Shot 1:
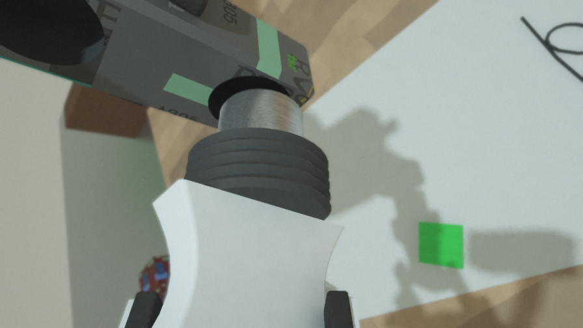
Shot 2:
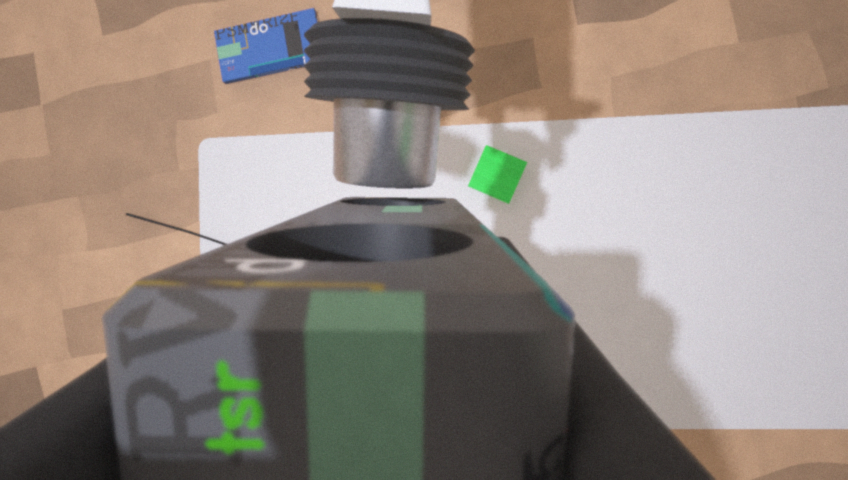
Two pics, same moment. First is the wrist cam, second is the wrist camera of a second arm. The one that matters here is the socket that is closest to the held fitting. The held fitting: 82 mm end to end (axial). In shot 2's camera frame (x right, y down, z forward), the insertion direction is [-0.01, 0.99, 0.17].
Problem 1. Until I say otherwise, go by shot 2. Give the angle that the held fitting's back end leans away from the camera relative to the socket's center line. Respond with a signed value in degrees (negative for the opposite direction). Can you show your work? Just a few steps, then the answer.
If it were straight, the held fitting would be seen about 88° from end-on
It's seen about 83° from end-on
Its back end leans 88 - 83 = 5° toward the camera, so its leading end points away from the camera
Answer: -5
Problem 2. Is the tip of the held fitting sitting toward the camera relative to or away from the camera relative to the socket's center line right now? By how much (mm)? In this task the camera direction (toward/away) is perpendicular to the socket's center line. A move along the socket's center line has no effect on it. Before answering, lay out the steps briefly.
Shot 2: leading end at (384, 181), socket at (393, 201)
Shot 1: leading end at (262, 115), socket at (250, 105)
Let g be the gap along the axis, d the offset away from shot 2's camera, and s the offset to the right in shot 2
s ≈ -2.6 mm
In shot 2 it looks 5.9 mm out along the axis: 1.0 g + 0.08 d = 5.9
In shot 1 it looks 4.2 mm across the axis (right is positive): 0.86 d - 0.5 s = 4.2
Solving: g = 5.6 mm, d = 3.4 mm
Answer: Away, 3.4 mm
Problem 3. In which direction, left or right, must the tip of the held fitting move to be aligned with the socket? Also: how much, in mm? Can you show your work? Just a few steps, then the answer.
Leading end at (384, 181), socket at (393, 201)
Gap along the axis ≈ 5.6 mm
Pushed straight in, it lands at (384, 200)
Its miss has a component of 8.9 px left
Scale that way ≈ 3.36 px/mm
Offset = 8.9 / 3.36 = 2.6 mm
Answer: Right, 2.6 mm
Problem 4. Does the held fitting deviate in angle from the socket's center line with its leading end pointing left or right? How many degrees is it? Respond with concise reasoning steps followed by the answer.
Leading end at (384, 181)
30 mm back along its center line: (389, 75)
If it were straight, that would be at (384, 76)
The difference has a component of 5.4 px right
At about 3.52 px/mm, that's 5.4 / 3.52 = 1.5 mm
Its back end leans asin(1.5 / 30) = 3° that way, so its leading end points left
Answer: Left, 3 deg
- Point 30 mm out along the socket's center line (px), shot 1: (254, 175)
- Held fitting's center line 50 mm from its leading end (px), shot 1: (254, 250)
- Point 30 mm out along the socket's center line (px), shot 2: (393, 95)
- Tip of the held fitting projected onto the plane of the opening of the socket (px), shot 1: (261, 104)
